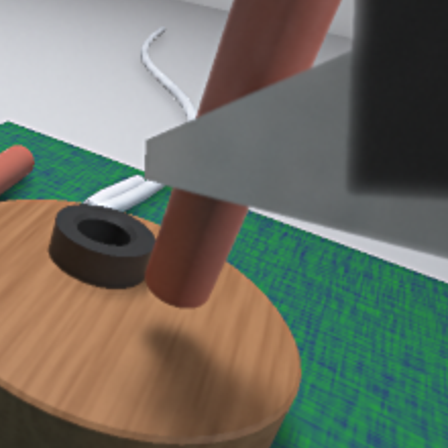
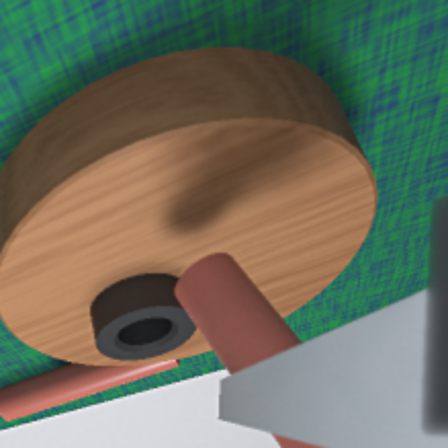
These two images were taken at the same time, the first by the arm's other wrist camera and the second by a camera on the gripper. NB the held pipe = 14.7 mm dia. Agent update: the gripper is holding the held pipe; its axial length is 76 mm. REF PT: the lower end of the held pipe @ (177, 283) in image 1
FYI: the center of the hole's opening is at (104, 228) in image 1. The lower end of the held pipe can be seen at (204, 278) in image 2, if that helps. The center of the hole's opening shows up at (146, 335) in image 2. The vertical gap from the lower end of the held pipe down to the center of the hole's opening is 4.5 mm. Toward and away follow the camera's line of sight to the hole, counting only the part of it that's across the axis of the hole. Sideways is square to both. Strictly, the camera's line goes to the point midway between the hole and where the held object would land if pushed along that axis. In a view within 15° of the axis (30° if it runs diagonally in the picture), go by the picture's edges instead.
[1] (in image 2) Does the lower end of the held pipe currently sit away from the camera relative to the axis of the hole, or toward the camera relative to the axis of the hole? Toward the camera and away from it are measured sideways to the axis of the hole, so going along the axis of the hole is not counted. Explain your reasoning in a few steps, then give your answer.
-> Image 2: tip at (204, 278), hole at (146, 335)
Image 1: tip at (177, 283), hole at (104, 228)
Let g be the gap along the axis, d the offset away from image 2's camera, and s the offset to the right in image 2
s ≈ 17.1 mm
In image 2 it looks -9.3 mm out along the axis: 0.87 g + 0.48 d - 0.03 s = -9.3
In image 1 it looks 19.0 mm across the axis (right is positive): -0.94 d - 0.34 s = 19.0
Solving: g = 4.5 mm, d = -26.4 mm
So: toward
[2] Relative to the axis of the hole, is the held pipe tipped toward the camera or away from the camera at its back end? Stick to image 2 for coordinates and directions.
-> toward
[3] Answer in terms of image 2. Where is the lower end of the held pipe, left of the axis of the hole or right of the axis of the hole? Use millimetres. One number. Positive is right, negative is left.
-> 17.1
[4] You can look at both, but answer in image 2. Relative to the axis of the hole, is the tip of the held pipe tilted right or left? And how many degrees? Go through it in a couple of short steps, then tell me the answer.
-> Tip at (204, 278)
20 mm back along its center line: (252, 342)
If it were straight, that would be at (227, 354)
The difference has a component of 27.3 px right
At about 5.06 px/mm, that's 27.3 / 5.06 = 5.4 mm
Its back end leans asin(5.4 / 20) = 16° that way, so its tip points left
So: 16 deg left
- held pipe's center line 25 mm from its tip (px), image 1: (207, 205)
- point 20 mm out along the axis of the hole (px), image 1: (122, 165)
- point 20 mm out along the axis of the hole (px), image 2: (160, 400)
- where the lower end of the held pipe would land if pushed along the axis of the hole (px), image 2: (200, 262)
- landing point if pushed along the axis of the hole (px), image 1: (171, 298)
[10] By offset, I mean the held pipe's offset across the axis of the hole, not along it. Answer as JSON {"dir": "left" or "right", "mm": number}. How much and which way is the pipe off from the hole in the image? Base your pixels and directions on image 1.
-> {"dir": "right", "mm": 20.6}
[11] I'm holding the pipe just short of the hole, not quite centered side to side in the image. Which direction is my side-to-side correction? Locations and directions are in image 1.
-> Leftward.
